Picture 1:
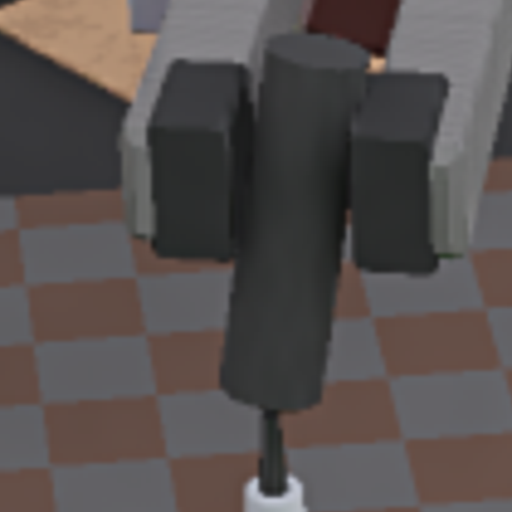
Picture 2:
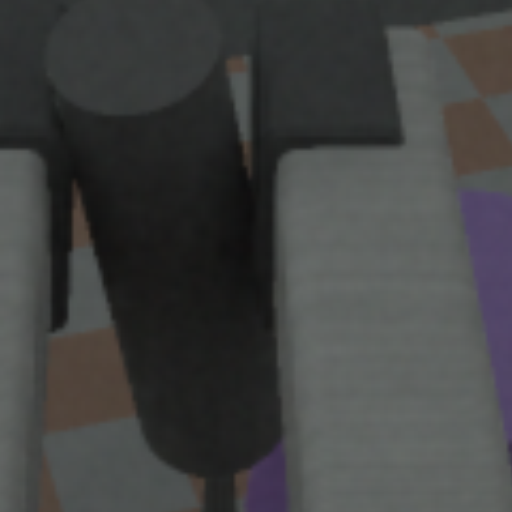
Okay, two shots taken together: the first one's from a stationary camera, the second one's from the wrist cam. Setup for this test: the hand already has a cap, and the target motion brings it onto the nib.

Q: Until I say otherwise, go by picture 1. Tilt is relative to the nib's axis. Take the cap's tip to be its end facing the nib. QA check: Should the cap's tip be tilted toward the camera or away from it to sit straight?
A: The tip should be tilted 10° away from the camera.
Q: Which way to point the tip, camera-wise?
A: Away from the camera.
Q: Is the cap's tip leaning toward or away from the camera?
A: It's leaning toward the camera.
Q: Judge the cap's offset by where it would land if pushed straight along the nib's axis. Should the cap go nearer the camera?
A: No
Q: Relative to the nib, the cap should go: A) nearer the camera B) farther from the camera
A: B
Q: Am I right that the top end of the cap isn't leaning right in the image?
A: No
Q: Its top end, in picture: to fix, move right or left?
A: left
